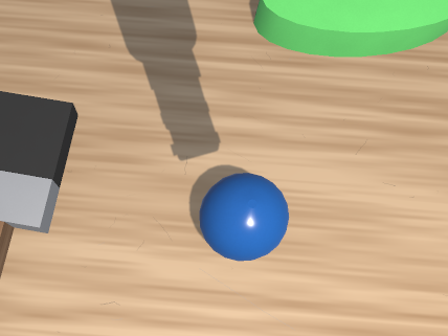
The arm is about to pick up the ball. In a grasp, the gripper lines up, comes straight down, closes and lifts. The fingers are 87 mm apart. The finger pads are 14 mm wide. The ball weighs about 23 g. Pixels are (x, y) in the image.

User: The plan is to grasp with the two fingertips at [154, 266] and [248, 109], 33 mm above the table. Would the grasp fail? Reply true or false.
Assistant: true
